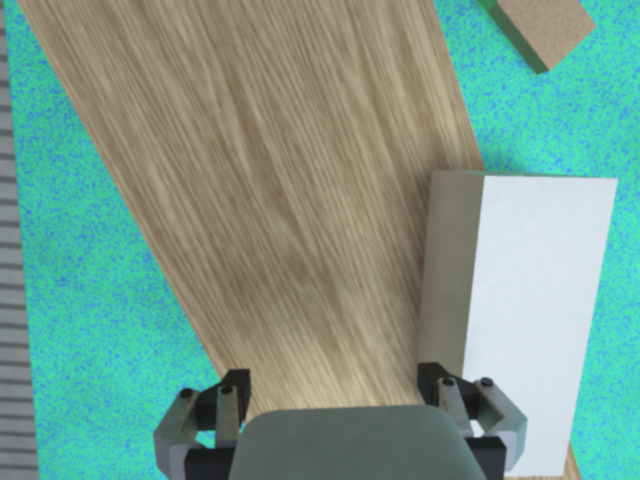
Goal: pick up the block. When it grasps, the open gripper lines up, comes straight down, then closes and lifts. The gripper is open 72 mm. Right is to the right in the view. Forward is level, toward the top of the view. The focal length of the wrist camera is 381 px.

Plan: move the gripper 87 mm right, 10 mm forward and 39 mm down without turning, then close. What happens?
It's held firmly, and lifts cleanly.

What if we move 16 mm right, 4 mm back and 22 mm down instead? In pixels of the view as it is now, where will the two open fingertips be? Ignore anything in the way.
(290, 360) and (435, 355)

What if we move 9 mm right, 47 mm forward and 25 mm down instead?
(273, 259) and (425, 255)

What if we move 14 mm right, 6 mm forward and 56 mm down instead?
(289, 313) and (414, 310)

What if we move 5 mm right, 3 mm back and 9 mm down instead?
(265, 374) and (422, 368)

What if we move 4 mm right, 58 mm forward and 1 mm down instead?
(256, 247) and (435, 243)

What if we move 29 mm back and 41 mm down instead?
(263, 384) and (393, 380)

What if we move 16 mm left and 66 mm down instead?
(238, 317) and (359, 313)

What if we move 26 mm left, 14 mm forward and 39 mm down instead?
(209, 313) and (347, 309)
